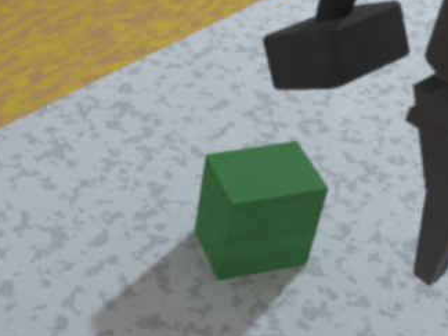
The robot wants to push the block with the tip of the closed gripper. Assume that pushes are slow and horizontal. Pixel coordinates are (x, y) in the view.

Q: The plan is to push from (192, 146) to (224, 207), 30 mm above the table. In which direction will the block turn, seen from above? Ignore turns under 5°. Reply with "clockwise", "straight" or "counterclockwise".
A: counterclockwise
